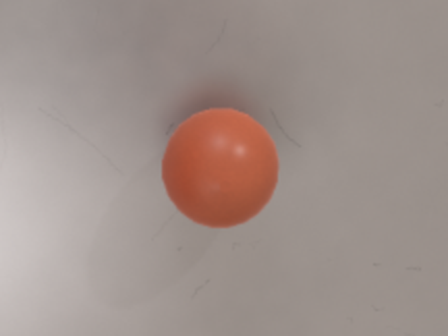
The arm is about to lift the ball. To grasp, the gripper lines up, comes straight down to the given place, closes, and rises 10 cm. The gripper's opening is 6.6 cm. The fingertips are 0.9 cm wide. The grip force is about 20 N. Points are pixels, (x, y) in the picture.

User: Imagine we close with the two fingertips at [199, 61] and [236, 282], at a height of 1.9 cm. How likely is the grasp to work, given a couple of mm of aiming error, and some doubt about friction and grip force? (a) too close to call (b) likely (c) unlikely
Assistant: b
